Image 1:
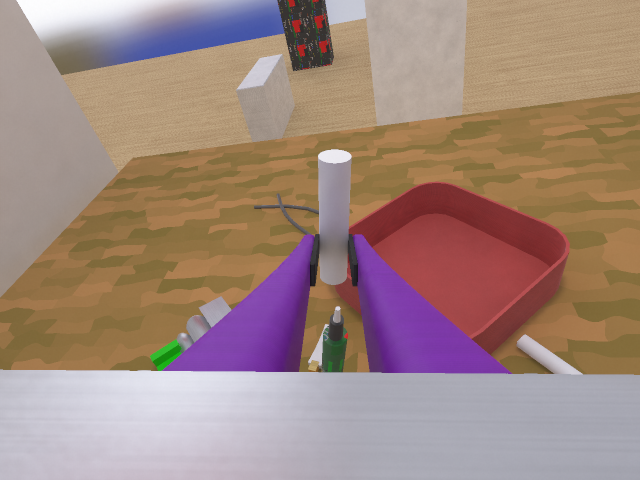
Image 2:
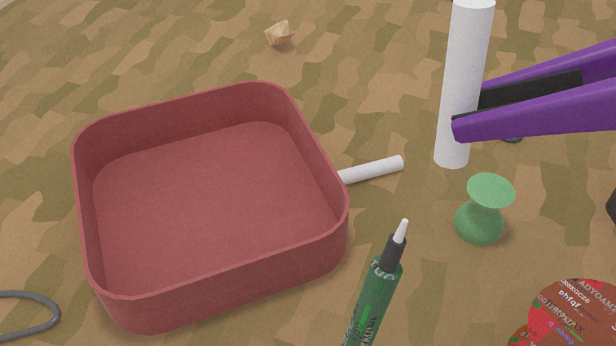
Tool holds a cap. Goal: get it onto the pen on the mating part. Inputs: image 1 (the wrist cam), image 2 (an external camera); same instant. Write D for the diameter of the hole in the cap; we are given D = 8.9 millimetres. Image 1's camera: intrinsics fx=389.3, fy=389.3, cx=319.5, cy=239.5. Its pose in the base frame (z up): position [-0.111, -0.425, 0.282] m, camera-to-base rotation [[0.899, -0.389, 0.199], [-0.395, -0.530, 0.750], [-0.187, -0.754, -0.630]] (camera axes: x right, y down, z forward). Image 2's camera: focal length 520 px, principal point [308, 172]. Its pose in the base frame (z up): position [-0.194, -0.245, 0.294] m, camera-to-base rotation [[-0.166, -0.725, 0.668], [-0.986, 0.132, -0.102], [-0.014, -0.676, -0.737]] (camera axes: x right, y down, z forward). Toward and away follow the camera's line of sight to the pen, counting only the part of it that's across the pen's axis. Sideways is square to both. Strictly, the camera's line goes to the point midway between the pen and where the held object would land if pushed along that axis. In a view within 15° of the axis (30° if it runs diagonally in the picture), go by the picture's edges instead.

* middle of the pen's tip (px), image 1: [337, 308]
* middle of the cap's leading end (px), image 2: [450, 159]
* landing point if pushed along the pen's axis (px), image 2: [419, 231]
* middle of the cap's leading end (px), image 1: [333, 276]
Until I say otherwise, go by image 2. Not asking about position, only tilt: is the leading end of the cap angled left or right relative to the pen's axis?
right
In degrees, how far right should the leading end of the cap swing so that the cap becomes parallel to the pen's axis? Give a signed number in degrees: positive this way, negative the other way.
-12
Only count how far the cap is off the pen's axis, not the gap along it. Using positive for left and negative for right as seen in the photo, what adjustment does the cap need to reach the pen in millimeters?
+6.6 mm
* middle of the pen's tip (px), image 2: [405, 220]
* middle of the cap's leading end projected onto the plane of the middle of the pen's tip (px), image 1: [330, 318]
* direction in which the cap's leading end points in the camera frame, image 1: [0.01, 0.81, 0.58]
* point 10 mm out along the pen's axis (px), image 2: [412, 201]
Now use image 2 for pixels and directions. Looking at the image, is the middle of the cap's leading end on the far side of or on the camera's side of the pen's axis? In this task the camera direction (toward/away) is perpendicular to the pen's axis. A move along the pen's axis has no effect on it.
camera's side
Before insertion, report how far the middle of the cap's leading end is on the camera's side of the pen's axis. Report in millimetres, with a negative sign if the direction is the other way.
+2.8
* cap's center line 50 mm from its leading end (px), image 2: [471, 16]
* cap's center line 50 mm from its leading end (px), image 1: [334, 167]
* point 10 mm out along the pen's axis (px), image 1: [338, 297]
